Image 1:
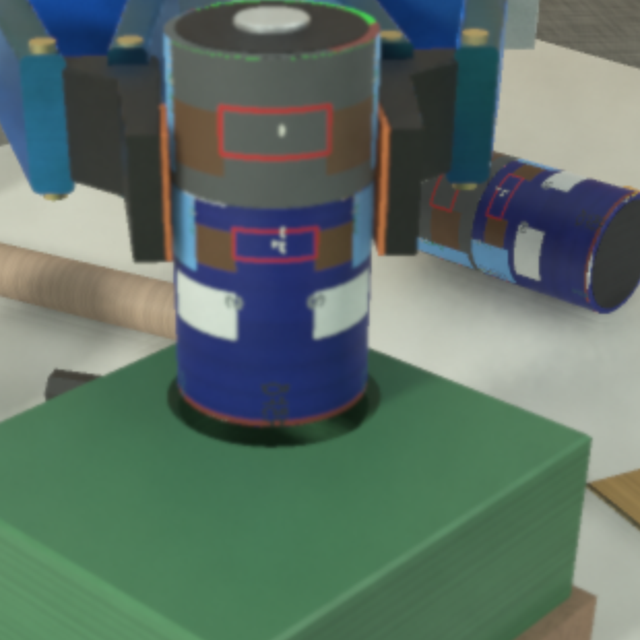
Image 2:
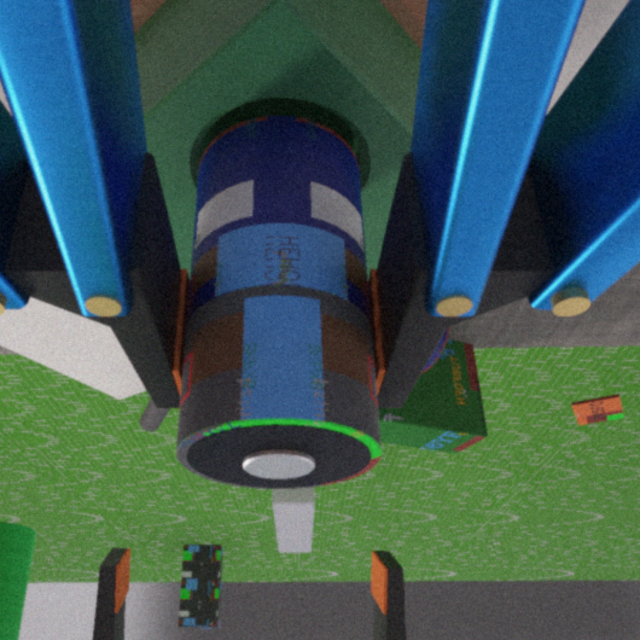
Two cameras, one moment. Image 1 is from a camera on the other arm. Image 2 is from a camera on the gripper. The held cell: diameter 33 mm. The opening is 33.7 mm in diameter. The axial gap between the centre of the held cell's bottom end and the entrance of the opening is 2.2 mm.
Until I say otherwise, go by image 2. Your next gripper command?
It's lined up and straight, so guide it straight in.
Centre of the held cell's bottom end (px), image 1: (272, 381)
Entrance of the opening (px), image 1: (273, 393)
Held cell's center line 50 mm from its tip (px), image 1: (272, 97)
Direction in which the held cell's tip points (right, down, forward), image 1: [0.00, 0.83, 0.55]
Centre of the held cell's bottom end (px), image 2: (278, 178)
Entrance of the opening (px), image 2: (280, 170)
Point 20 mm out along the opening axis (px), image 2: (280, 247)
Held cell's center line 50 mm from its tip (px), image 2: (278, 398)
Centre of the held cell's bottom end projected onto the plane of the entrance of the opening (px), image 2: (278, 170)
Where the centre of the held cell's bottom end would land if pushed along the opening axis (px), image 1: (272, 393)
